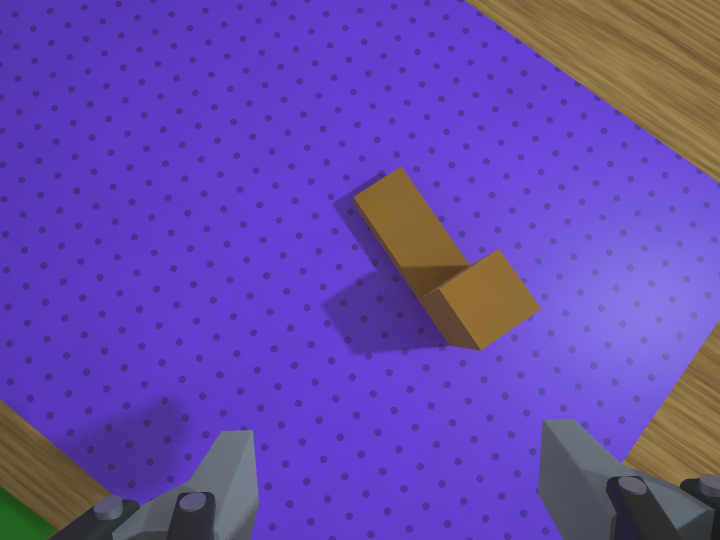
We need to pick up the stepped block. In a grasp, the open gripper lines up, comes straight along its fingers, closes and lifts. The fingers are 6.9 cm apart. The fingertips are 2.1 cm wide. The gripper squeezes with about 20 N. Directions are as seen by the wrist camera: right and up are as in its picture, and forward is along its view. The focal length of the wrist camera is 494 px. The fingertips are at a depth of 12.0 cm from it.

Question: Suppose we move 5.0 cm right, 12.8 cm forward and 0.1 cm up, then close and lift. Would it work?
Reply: No
